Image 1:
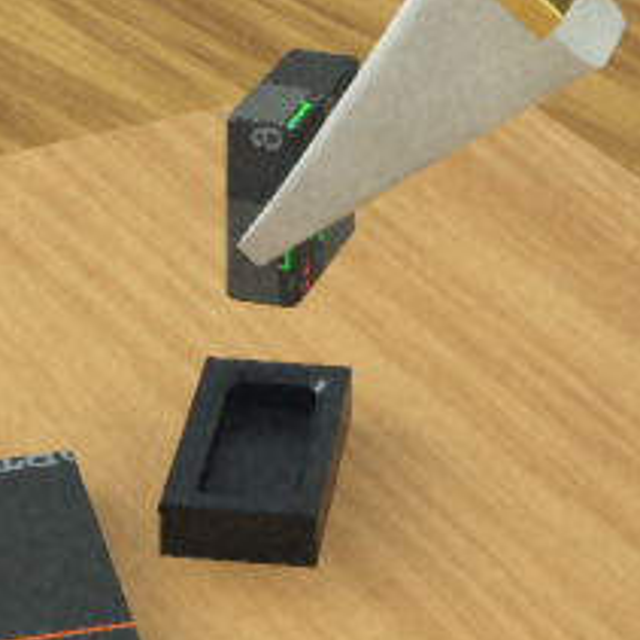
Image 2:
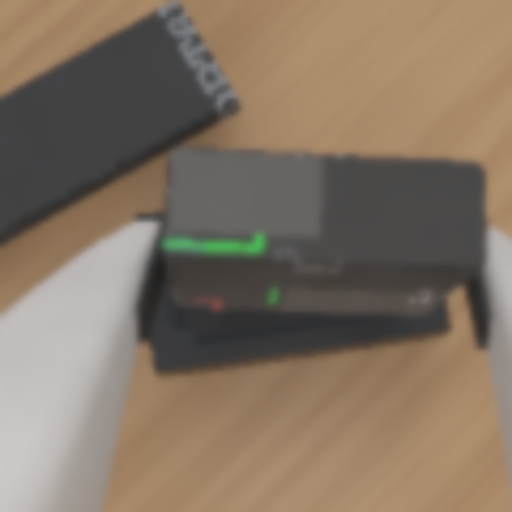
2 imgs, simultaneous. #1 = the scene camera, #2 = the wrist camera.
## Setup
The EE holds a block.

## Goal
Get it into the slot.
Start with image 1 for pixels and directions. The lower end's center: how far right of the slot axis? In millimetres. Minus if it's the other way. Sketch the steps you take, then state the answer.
Lower end at (291, 264), slot at (259, 431)
Gap along the axis ≈ 37.5 mm
Pushed straight in, it lands at (291, 430)
Its miss has a component of 32.3 px right
Scale that way ≈ 5.0 px/mm
Offset = 32.3 / 5.0 = 6.5 mm
Answer: 6.5
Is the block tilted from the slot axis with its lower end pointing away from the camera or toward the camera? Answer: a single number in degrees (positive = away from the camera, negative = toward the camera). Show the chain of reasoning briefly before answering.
If it were straight, the block would be seen about 62° from end-on
It's seen about 66° from end-on
Its back end leans 66 - 62 = 4° away from the camera, so its lower end points toward the camera
Answer: -4
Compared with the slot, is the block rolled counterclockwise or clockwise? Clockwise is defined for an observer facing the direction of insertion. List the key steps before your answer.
Across its lower end, its midline runs from (259, 259) to (324, 268)
Matched to the slot, that would run from (257, 261) to (326, 266)
So it's rolled about 10° clockwise
Answer: clockwise
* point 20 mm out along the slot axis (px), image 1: (258, 344)
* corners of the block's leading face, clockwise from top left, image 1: (289, 222), (353, 231), (294, 309), (226, 299)
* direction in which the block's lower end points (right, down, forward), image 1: [-0.03, 0.90, 0.44]
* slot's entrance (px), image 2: (291, 271)
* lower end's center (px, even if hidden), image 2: (304, 266)
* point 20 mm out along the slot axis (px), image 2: (290, 250)
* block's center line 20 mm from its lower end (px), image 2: (316, 237)
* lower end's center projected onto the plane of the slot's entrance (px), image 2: (304, 303)
